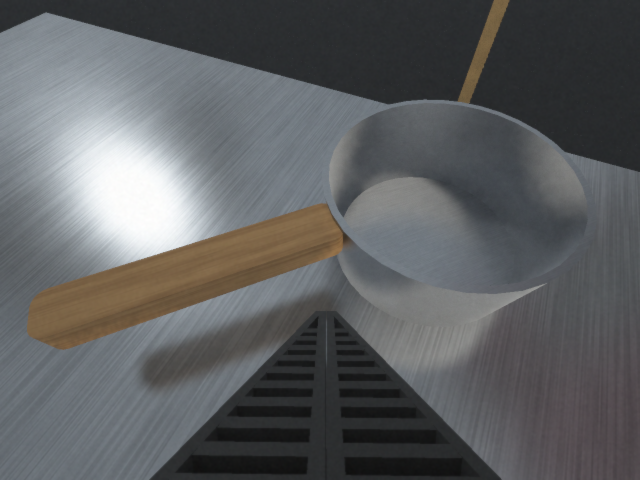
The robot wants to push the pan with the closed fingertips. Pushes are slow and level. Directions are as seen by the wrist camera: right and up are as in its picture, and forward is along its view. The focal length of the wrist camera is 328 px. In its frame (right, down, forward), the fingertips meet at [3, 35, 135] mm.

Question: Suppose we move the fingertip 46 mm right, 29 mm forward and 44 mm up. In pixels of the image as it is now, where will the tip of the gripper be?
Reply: [416, 222]

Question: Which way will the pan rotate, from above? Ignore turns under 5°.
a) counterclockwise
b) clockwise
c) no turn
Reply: c
